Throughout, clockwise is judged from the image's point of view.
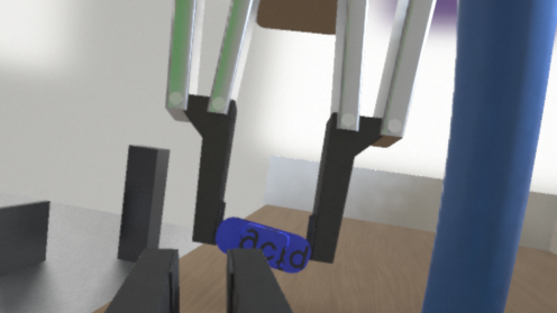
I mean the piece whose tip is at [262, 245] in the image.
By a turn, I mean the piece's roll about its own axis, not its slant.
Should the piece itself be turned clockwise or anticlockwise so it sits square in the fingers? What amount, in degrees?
8 deg anticlockwise
